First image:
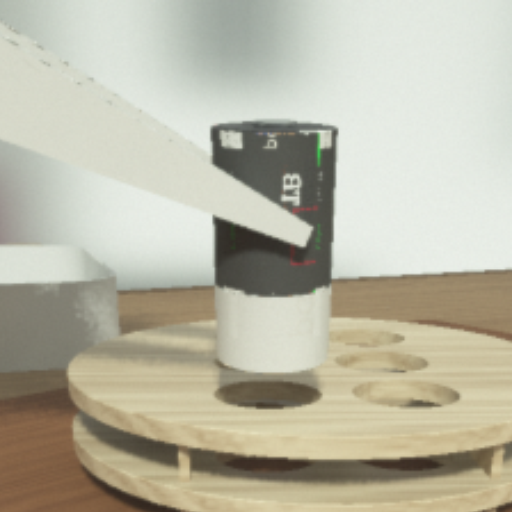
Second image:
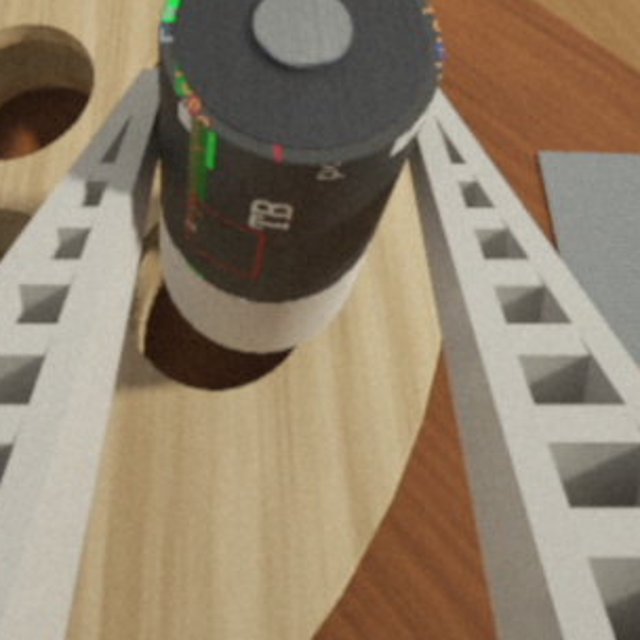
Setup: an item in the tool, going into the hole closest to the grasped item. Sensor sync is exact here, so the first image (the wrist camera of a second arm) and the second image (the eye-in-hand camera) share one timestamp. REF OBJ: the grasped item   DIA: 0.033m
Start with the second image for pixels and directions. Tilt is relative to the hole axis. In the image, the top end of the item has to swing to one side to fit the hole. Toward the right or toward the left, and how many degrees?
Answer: Toward the left, 6°

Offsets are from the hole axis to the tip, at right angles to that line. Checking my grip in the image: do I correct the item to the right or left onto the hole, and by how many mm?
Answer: Left, 7.2 mm
